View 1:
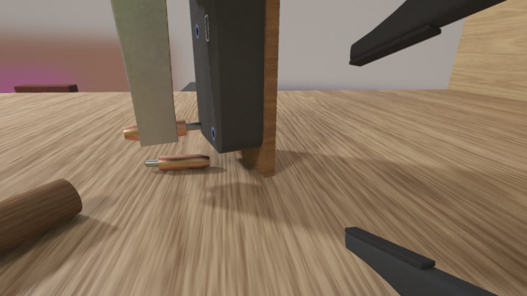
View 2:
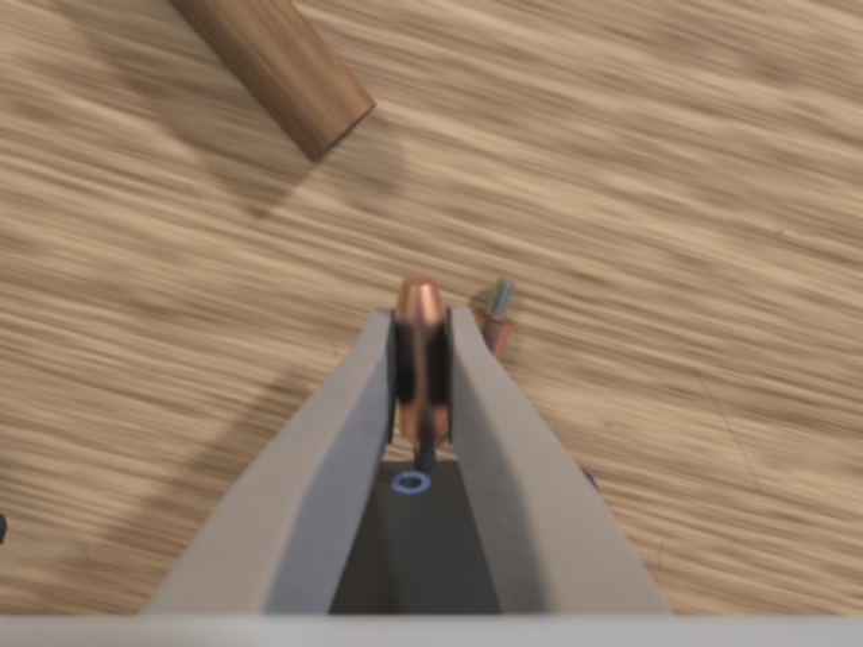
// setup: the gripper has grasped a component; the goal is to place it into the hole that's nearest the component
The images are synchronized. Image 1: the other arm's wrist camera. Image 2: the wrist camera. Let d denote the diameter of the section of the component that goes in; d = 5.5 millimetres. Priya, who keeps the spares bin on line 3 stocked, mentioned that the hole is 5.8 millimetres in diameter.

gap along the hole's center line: 7.4 mm
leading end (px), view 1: (201, 125)
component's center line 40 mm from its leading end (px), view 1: (138, 132)
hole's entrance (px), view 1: (213, 133)
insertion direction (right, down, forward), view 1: [0.89, -0.14, 0.42]
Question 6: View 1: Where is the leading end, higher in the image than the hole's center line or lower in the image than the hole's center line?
higher
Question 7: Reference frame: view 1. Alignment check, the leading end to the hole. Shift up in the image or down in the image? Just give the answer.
down
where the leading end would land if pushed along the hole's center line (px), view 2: (425, 495)
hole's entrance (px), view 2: (410, 482)
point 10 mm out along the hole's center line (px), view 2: (409, 448)
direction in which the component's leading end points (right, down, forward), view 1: [0.89, -0.14, 0.44]
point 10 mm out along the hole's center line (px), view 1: (199, 135)
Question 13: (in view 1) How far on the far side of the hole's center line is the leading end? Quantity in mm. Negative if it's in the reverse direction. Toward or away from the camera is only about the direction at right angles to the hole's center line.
2.1
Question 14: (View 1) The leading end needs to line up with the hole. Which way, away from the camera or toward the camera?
toward
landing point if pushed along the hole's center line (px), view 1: (211, 124)
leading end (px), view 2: (425, 469)
